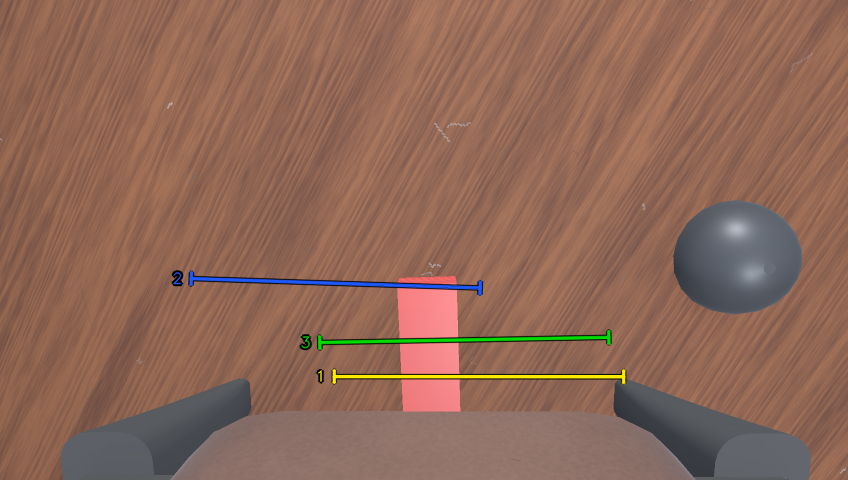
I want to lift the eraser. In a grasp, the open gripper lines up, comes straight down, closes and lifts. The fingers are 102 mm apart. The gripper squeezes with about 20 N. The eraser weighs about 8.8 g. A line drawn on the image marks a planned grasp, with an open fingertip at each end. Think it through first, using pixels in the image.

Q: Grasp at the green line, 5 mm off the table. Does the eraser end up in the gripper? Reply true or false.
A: Open fingertips: (319, 342) and (608, 337)
Way in: clear.
The fingers overlap it by 6 mm from their tips.
Width at the pads: 20 mm
Once gripped, the pads press on it head-on.
Weight: about 8.8 g
Center of mass: (429, 349), 3 mm horizontally from the middle of where it's gripped
The pads can hold that.
Answer: true
